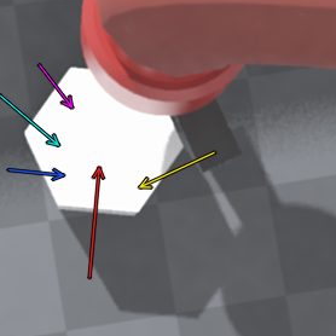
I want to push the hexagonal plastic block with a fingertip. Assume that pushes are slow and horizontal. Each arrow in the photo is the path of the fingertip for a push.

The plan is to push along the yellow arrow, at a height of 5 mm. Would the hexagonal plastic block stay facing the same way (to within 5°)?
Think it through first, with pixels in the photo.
The push goes from (214, 152) to (140, 187).
In the photo, it goes mostly left.
The center of mass is at (103, 143).
The push's line passes below the center of mass.
Pushing left, below the center of mass, turns it clockwise.
Answer: No
